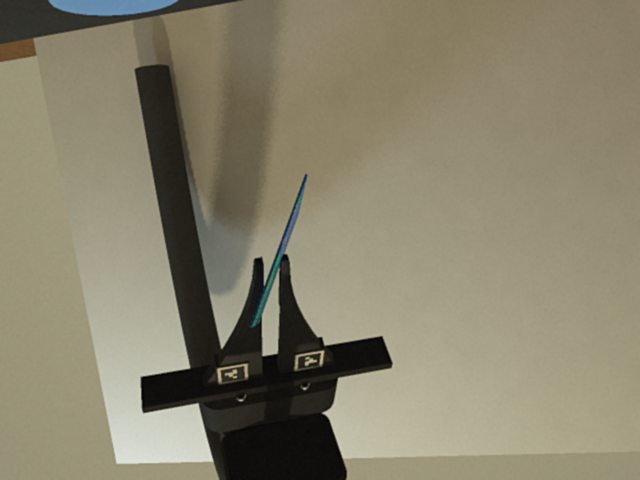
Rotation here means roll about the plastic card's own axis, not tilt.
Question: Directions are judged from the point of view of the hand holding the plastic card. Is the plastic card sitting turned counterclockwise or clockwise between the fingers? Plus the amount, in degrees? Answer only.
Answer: Counterclockwise, 28 deg

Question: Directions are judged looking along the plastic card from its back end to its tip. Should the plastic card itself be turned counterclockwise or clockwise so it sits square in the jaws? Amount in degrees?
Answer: Clockwise, 28 deg

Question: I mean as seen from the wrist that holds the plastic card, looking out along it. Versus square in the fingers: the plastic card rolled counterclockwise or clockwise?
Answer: Counterclockwise

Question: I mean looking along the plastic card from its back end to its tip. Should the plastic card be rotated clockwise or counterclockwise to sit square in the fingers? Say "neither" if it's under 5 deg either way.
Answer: Clockwise
